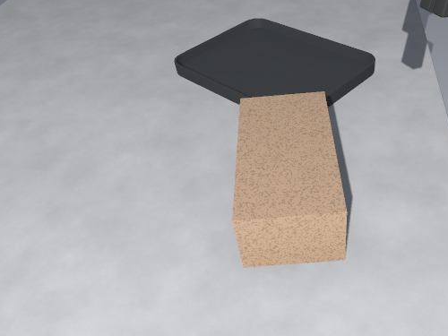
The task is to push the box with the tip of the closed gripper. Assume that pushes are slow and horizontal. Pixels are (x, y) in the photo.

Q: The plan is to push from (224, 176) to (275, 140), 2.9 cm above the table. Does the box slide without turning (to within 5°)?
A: No.
